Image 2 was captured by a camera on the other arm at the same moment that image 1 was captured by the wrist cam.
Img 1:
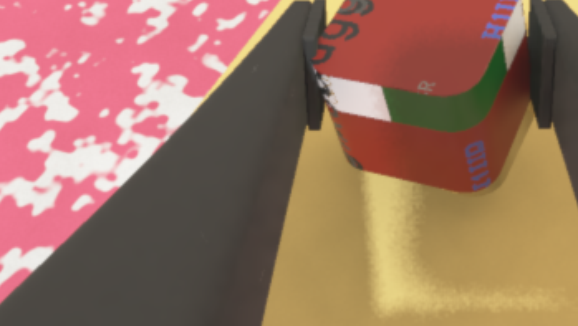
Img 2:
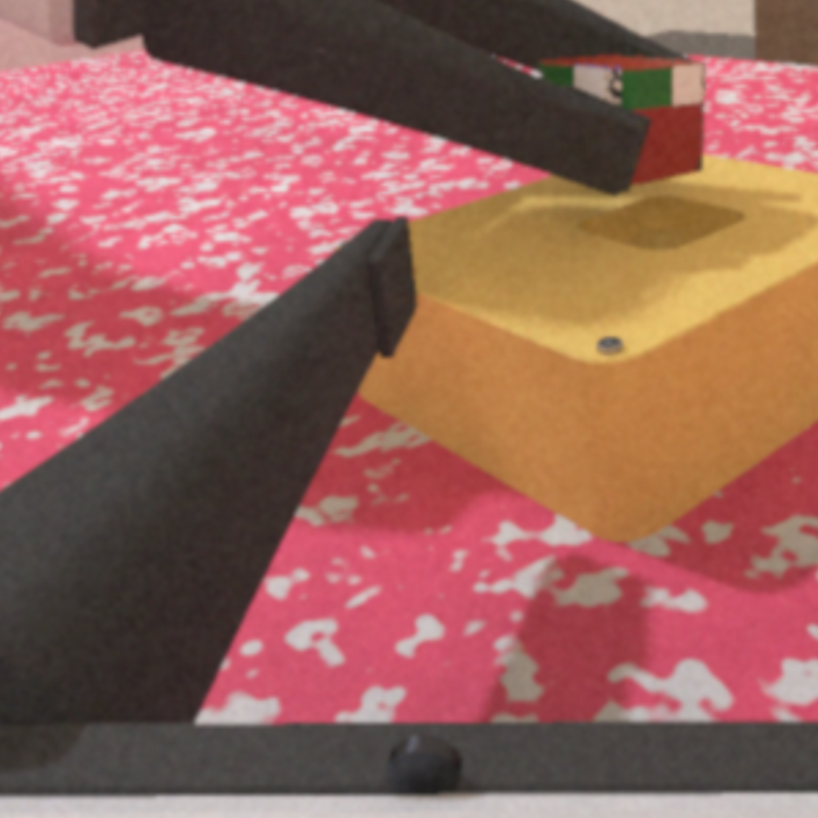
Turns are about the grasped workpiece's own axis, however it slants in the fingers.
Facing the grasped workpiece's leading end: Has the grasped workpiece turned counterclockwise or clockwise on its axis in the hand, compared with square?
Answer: counterclockwise
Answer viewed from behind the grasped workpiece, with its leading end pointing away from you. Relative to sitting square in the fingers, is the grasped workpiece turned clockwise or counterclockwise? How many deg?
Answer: clockwise, 23 degrees
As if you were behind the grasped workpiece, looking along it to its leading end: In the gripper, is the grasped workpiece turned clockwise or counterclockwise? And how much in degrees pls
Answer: clockwise, 23 degrees
